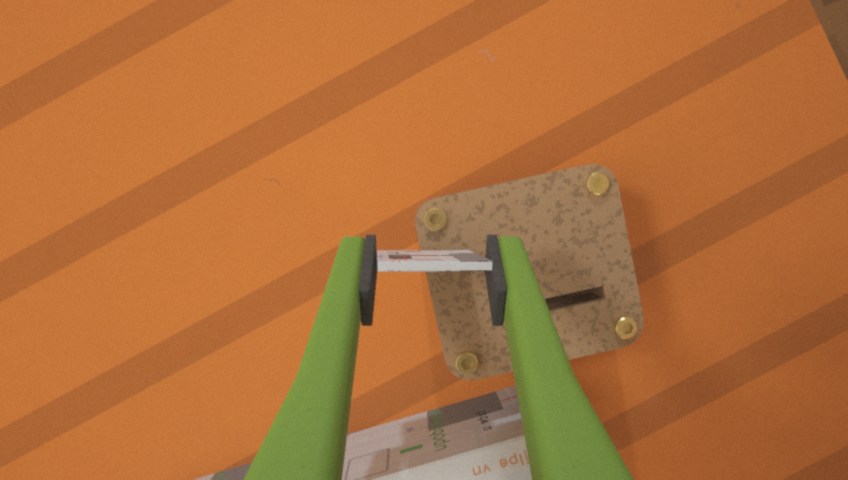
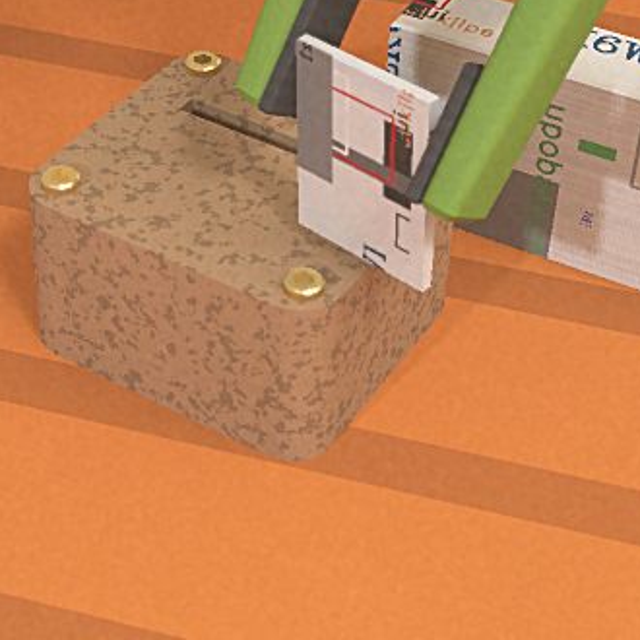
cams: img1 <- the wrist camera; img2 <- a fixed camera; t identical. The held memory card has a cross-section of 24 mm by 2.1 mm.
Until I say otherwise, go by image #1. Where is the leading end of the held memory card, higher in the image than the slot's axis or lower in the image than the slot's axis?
higher
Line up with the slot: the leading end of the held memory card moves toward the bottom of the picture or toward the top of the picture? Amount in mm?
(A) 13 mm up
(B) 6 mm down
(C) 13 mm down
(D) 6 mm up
C
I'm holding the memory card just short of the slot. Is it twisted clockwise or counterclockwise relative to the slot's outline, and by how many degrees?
Clockwise, 12 degrees.
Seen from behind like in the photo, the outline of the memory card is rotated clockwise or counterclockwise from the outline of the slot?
clockwise
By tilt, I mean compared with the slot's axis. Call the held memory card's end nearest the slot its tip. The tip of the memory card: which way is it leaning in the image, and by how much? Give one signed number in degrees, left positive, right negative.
3°
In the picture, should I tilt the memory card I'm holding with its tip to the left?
No
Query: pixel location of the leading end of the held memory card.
(422, 254)
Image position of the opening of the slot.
(557, 302)
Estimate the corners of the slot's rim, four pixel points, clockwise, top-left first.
(509, 306), (602, 285), (605, 299), (512, 320)
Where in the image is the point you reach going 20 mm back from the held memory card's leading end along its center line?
(430, 261)
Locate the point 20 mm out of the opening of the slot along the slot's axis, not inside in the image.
(578, 317)
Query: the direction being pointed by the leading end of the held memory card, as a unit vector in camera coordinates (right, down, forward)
[-0.08, -0.06, 1.00]
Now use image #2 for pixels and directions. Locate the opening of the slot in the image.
(251, 129)
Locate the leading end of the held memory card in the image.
(363, 254)
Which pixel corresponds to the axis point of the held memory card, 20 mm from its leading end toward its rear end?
(365, 140)
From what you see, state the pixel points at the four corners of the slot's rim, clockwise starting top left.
(179, 109), (192, 98), (325, 149), (313, 161)
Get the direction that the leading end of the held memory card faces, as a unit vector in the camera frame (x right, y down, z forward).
[0.01, 0.82, 0.58]
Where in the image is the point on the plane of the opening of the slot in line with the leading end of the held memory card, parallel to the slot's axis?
(362, 270)
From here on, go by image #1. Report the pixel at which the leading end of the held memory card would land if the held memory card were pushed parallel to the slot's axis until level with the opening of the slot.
(422, 253)
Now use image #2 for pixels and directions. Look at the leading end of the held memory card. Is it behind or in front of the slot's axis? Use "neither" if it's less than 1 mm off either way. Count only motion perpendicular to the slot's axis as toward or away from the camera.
in front
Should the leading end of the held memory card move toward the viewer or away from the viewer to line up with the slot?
away
